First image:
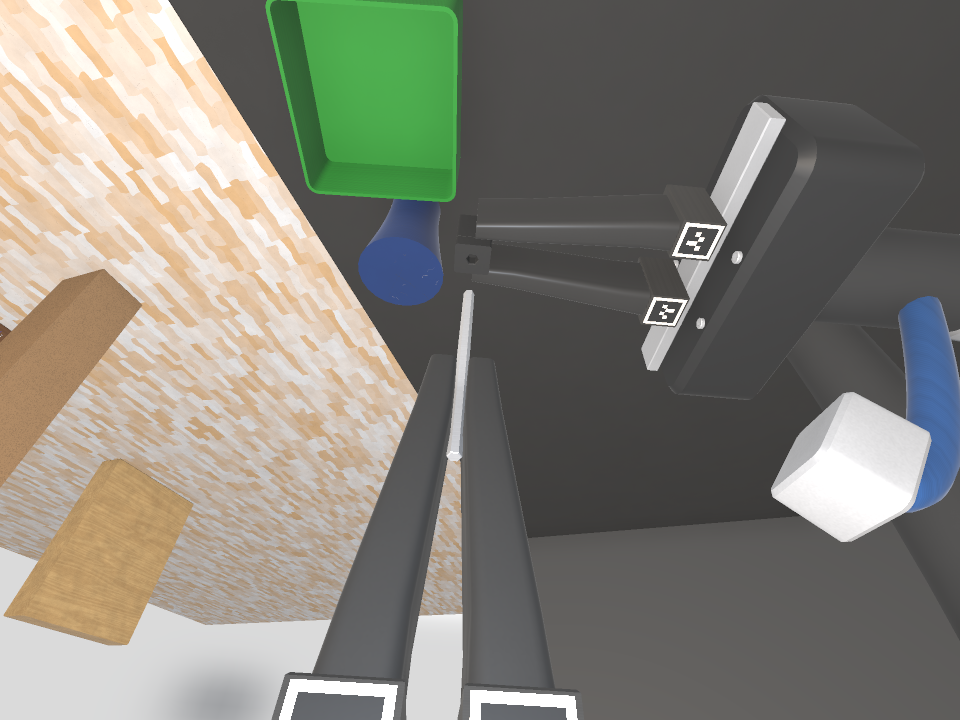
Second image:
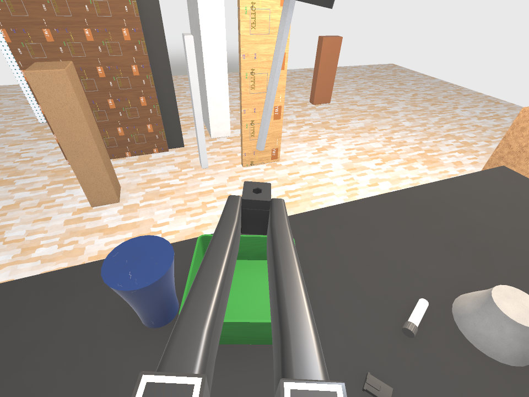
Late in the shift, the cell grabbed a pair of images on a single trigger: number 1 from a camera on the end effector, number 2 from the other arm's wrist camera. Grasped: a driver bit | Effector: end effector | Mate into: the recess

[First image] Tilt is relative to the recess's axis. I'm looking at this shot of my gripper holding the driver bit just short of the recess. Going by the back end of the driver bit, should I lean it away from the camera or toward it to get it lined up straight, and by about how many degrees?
Away from the camera, 7°
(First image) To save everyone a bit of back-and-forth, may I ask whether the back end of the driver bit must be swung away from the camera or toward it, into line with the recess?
Away
